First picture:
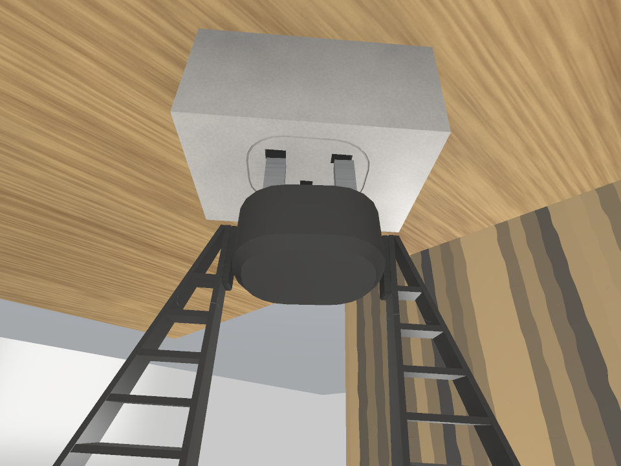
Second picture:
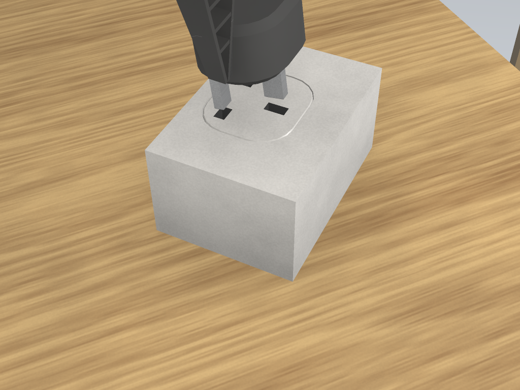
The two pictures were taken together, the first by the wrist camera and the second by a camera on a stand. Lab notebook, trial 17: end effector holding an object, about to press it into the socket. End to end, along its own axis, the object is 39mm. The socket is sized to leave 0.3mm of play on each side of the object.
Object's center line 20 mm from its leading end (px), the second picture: (251, 46)
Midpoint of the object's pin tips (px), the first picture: (309, 183)
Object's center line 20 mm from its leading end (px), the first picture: (308, 228)
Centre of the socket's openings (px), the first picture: (307, 175)
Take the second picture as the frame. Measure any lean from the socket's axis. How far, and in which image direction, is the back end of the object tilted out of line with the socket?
6.6° to the left
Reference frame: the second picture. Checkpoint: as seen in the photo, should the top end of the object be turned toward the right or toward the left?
right
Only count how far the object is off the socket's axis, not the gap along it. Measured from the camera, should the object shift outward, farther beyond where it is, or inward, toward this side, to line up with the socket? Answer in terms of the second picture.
Inward
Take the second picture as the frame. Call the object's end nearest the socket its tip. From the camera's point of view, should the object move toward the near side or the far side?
Toward the near side.
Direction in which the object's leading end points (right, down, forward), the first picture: [0.01, -0.77, 0.63]
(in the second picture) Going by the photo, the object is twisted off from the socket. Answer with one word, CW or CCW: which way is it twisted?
CCW
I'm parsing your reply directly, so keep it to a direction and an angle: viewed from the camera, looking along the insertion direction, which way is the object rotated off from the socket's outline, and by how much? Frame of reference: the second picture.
counterclockwise 1.6°
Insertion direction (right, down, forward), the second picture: [0.01, 0.71, 0.71]
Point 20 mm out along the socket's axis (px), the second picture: (258, 60)
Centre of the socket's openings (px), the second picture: (258, 103)
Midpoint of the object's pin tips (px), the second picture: (258, 93)
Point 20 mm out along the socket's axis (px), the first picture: (304, 222)
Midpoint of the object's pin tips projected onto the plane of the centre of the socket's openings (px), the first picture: (309, 174)
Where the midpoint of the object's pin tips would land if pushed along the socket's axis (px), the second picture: (258, 101)
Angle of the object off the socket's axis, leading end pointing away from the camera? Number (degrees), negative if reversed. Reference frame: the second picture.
-5.2
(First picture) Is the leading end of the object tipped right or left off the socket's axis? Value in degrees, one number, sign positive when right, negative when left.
-1.8
